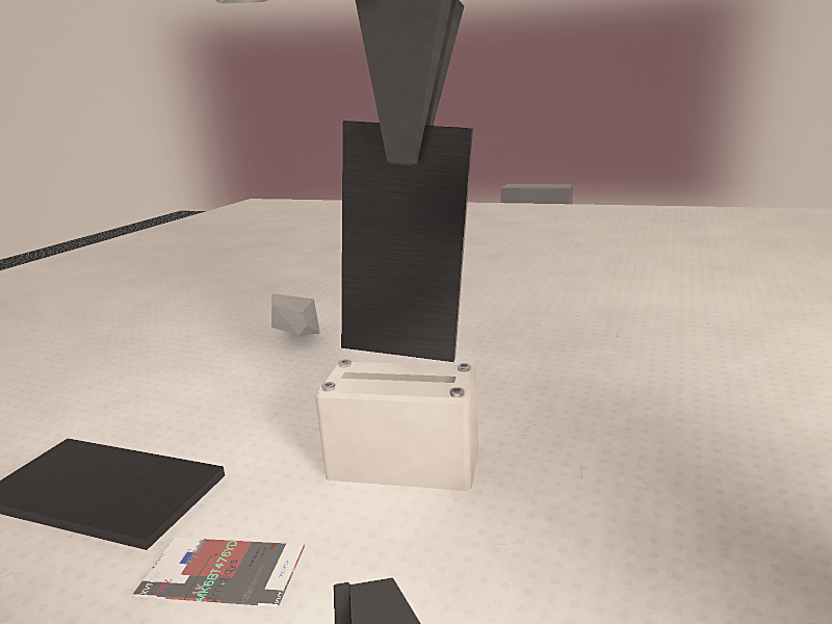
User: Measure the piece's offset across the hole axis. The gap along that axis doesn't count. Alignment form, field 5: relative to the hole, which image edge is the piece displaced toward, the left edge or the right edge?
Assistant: Right edge

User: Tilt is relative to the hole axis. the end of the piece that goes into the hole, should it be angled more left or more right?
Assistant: right

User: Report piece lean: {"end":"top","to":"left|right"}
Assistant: {"end":"top","to":"right"}

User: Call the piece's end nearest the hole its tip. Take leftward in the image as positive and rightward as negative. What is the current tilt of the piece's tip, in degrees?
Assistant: 5.9°
